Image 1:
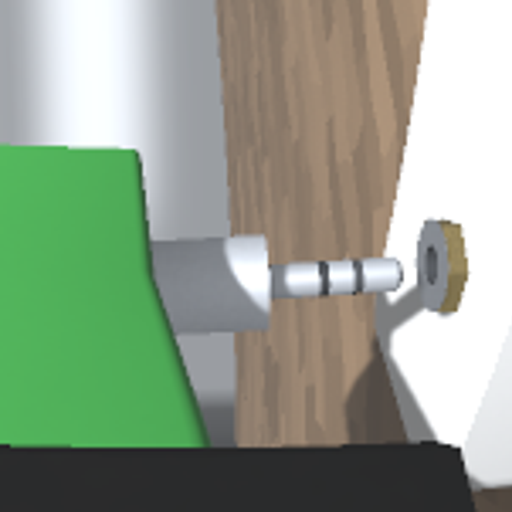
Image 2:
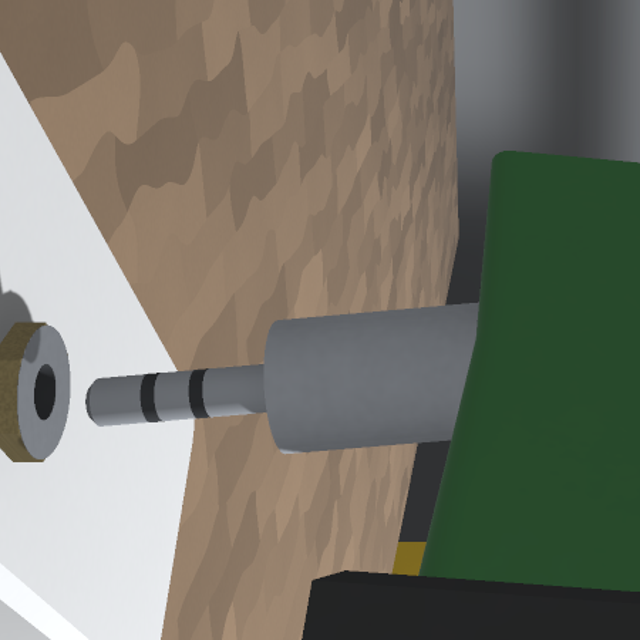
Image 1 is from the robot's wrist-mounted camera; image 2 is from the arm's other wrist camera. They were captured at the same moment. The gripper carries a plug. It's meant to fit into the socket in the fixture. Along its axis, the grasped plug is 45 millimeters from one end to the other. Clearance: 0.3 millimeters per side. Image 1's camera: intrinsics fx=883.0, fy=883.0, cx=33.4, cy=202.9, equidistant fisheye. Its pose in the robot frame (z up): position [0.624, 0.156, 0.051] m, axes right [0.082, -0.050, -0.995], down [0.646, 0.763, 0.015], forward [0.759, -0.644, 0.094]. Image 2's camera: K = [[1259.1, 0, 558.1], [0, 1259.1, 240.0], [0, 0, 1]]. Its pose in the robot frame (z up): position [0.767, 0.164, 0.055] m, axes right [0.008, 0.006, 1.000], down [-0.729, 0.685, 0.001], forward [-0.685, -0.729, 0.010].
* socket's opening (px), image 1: (431, 265)
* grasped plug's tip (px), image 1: (400, 273)
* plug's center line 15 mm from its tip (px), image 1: (256, 282)
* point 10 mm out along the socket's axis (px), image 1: (340, 267)
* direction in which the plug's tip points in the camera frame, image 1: [0.98, -0.06, -0.19]
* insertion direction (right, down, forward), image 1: [1.00, -0.01, -0.09]
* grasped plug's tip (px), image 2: (92, 402)
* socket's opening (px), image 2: (44, 391)
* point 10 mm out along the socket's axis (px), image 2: (181, 391)
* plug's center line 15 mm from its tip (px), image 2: (296, 385)
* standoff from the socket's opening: 4 mm
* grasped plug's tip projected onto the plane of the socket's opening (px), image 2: (41, 402)
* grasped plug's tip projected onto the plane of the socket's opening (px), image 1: (433, 272)

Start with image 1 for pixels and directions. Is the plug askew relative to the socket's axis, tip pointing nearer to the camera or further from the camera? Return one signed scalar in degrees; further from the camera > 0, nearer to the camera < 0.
-5.5

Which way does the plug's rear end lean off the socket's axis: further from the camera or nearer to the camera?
further

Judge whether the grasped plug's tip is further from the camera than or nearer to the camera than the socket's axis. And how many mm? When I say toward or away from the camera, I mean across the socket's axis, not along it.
nearer, 1 mm

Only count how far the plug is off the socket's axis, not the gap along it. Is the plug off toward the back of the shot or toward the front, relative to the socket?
Toward the front

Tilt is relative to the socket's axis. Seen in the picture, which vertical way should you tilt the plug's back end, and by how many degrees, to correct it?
Up, 2.2°

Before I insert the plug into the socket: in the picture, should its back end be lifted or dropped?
Lifted

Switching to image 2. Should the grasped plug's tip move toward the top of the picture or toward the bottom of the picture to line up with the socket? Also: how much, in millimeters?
up, 1 mm

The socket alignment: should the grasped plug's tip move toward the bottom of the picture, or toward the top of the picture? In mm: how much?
up, 1 mm
